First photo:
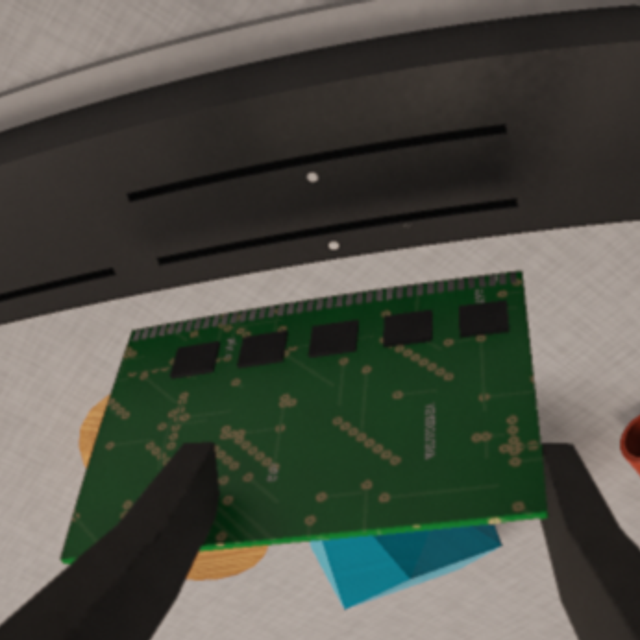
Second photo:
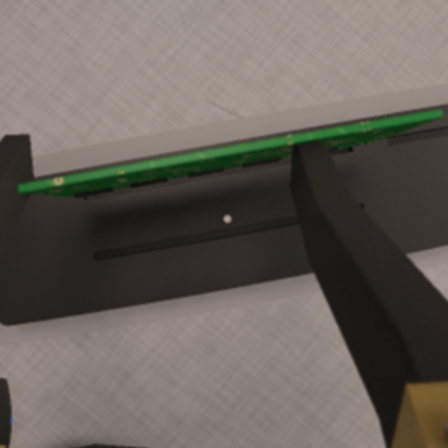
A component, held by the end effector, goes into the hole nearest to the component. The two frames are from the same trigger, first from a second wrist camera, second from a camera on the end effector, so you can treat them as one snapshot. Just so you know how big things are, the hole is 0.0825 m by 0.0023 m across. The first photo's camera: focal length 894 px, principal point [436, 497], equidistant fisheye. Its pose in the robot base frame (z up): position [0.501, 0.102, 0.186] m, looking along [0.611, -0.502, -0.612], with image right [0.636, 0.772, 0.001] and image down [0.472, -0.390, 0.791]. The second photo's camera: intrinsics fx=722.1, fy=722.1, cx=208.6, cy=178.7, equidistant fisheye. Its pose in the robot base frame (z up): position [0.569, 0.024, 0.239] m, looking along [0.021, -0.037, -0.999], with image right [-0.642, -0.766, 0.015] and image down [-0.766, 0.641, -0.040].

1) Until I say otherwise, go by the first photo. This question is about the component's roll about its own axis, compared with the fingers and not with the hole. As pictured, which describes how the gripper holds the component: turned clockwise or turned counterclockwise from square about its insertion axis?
It's held turned counterclockwise from square.

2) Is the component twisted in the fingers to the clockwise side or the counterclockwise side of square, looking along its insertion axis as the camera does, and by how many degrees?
the counterclockwise side, 10 degrees
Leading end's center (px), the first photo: [317, 300]
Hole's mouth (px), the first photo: [329, 230]
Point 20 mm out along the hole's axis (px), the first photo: [320, 286]
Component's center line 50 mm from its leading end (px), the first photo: [289, 498]
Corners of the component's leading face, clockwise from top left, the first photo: [139, 327], [512, 270], [513, 276], [142, 333]
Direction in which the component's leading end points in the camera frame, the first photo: [0.00, -0.79, 0.61]
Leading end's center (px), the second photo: [222, 167]
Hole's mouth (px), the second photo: [218, 171]
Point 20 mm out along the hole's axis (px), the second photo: [220, 167]
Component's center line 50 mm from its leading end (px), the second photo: [231, 153]
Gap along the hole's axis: 24.5 mm
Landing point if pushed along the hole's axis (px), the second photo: [219, 171]
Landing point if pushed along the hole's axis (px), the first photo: [328, 229]
